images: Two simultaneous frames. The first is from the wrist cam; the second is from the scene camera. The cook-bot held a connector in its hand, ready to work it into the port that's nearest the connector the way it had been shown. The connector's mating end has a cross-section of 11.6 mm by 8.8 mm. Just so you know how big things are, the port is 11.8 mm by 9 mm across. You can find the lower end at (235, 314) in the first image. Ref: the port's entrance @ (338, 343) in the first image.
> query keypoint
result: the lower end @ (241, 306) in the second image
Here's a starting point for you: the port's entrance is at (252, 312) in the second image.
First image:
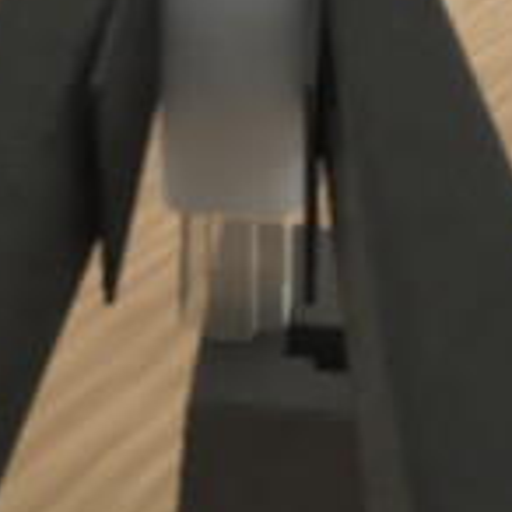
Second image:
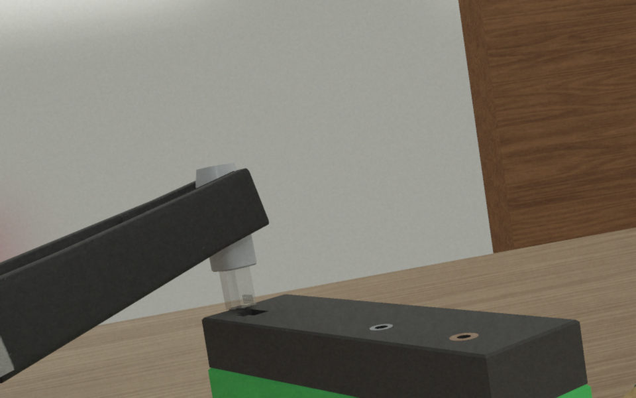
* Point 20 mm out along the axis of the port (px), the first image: (356, 174)
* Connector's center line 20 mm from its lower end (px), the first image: (237, 145)
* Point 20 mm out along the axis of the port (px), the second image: (244, 259)
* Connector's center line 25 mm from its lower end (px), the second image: (229, 242)
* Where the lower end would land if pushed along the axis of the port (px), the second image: (241, 308)
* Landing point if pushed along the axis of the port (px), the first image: (235, 319)
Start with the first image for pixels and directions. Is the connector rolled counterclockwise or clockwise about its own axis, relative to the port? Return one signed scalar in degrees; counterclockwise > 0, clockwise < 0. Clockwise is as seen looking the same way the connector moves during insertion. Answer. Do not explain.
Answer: -3.3
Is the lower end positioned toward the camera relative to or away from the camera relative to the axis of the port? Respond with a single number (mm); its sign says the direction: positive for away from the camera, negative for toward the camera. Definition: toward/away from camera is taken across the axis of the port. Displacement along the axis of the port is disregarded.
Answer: 3.1
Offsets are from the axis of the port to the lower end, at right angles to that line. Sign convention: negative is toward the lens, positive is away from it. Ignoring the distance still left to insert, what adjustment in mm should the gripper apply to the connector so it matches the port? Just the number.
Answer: -3.1
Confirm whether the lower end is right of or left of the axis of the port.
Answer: Left
